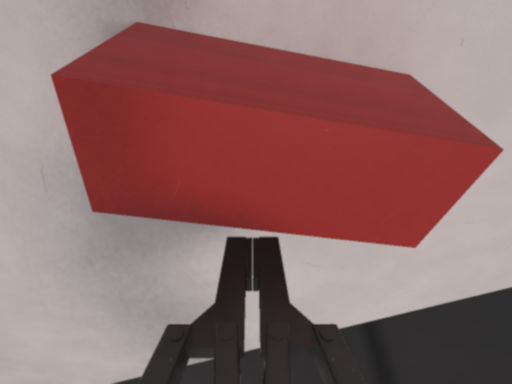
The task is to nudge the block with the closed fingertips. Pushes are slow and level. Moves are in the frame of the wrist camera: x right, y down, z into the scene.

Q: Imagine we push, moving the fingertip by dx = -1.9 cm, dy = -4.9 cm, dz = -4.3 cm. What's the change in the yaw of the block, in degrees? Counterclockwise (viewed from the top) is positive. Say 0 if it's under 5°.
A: -36
